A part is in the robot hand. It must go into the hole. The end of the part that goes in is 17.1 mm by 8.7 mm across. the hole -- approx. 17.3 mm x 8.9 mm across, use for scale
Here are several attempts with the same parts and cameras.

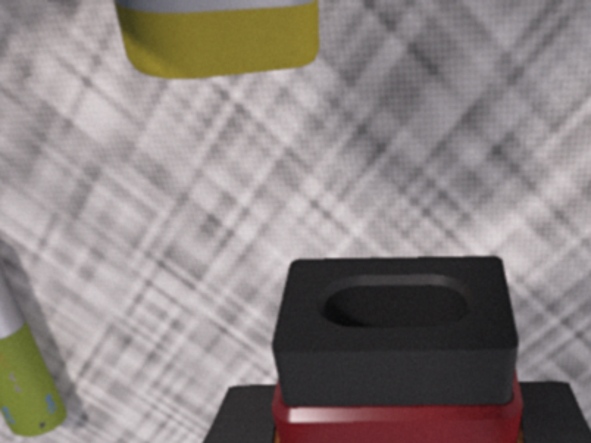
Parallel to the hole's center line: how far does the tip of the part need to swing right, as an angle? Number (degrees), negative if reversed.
5
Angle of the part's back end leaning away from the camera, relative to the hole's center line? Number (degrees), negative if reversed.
0
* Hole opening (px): (395, 299)

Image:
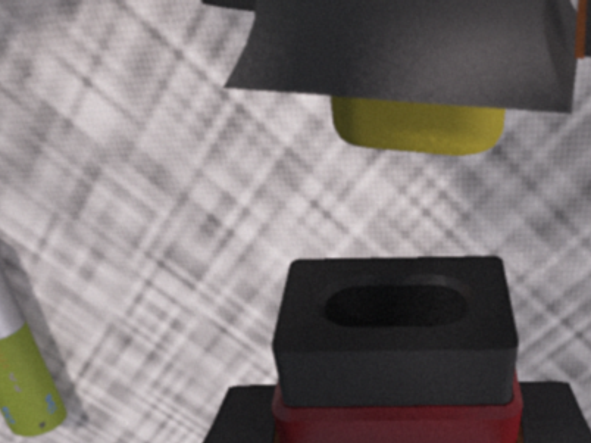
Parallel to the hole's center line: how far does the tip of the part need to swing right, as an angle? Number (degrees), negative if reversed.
0
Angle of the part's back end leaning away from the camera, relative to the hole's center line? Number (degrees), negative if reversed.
-2
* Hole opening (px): (395, 299)

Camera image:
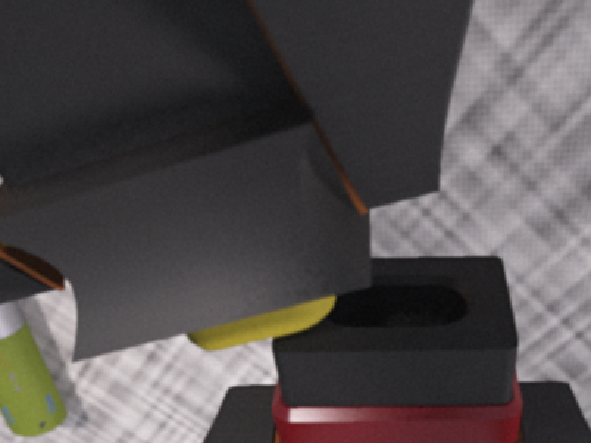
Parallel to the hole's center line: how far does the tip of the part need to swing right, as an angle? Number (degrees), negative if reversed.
-14
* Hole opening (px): (395, 299)

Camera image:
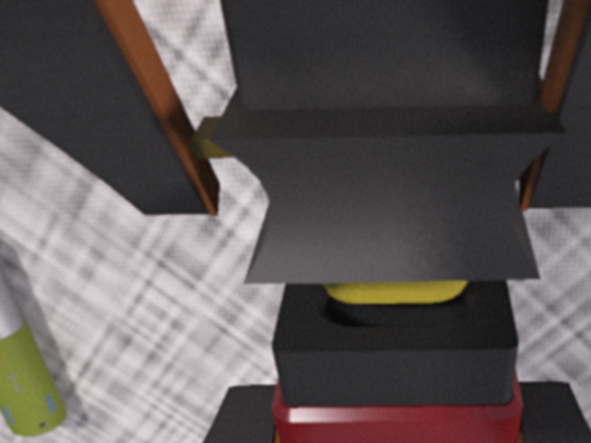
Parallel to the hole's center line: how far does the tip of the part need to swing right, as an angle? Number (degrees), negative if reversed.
0
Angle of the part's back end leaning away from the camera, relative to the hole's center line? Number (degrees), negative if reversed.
0
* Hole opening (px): (395, 299)

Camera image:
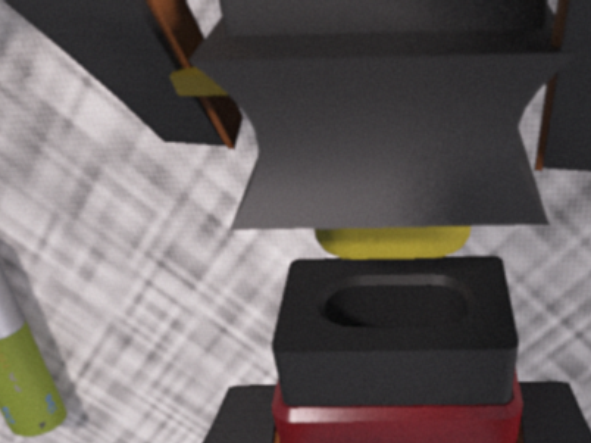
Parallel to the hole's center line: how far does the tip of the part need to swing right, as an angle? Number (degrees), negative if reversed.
0
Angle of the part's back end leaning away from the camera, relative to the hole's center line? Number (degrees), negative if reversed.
0
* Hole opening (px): (395, 299)

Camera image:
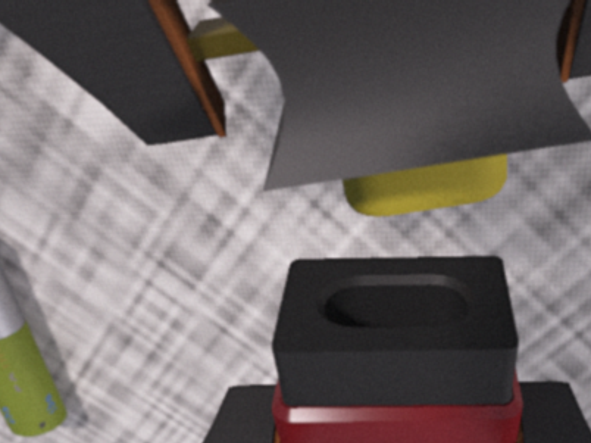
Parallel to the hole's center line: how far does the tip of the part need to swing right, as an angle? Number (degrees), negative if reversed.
-6
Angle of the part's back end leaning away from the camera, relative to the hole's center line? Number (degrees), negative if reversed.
1
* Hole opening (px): (395, 299)

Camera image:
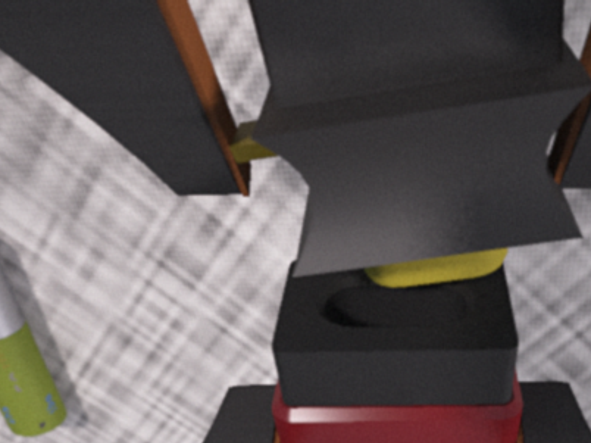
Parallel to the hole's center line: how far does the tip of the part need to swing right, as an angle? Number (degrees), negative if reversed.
-7
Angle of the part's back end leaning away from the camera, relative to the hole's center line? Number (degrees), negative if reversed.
0
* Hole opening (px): (395, 299)

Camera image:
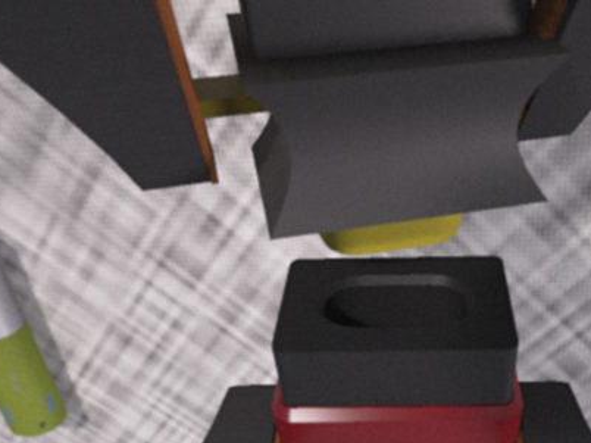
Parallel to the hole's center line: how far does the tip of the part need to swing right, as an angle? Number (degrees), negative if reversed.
0
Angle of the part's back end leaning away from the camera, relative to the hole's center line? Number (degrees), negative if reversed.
0
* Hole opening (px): (395, 299)
